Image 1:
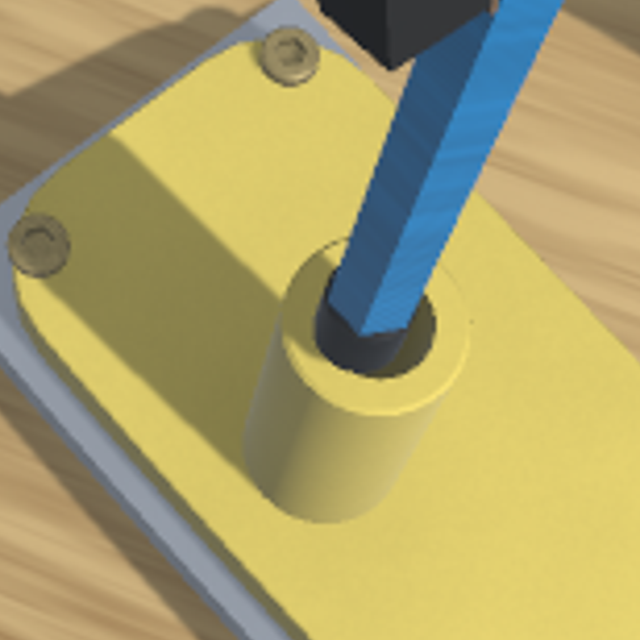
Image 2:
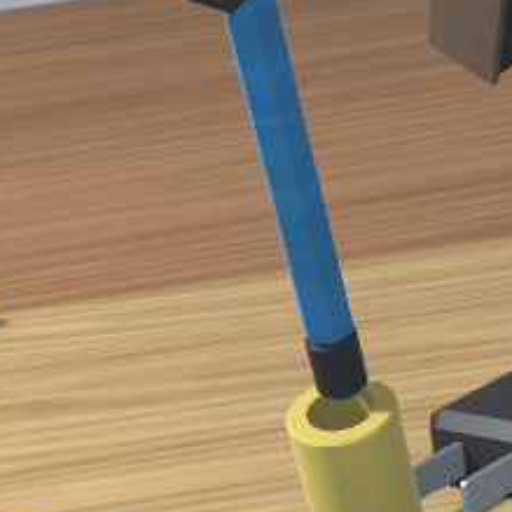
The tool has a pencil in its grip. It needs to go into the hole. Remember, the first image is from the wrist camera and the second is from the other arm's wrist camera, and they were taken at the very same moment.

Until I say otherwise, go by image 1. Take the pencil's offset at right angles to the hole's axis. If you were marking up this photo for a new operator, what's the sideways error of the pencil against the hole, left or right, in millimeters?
Left, 1.1 mm

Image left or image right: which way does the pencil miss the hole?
Image left

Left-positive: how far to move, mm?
-1.1 mm

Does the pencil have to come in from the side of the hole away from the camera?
No
